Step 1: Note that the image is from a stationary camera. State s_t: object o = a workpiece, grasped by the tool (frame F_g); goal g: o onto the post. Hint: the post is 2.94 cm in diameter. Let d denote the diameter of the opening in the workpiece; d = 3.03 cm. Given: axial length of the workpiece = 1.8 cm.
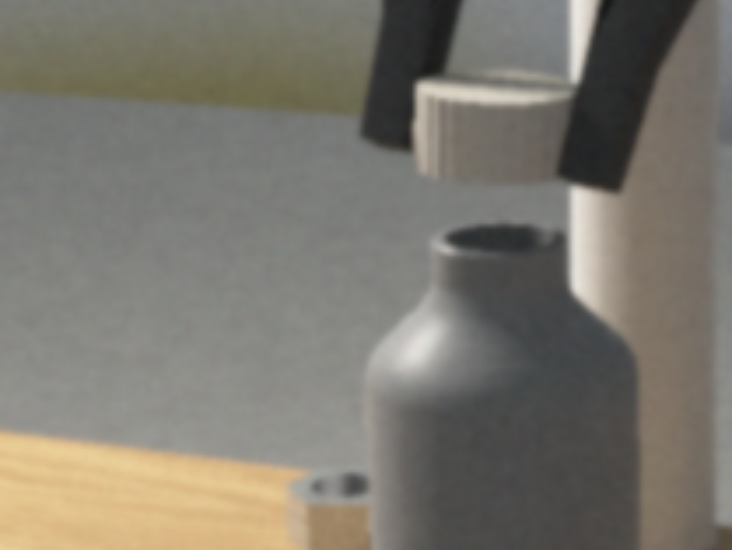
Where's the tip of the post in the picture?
(499, 237)
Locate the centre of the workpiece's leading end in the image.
(497, 167)
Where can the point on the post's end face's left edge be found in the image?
(434, 238)
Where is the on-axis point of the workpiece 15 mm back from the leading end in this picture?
(498, 98)
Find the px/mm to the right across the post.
4.6
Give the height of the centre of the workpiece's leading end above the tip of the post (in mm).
15 mm
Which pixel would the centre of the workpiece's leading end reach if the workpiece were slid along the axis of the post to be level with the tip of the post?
(499, 236)
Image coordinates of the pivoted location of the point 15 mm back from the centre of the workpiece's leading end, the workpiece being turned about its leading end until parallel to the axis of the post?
(495, 98)
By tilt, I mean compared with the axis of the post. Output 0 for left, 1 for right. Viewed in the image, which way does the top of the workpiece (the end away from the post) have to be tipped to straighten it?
0
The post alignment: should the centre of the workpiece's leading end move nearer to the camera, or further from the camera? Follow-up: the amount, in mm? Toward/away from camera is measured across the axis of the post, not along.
Can't tell exactly from this view: probably between 8 mm nearer and 5 mm further. I'd look again from closer, or from another side.
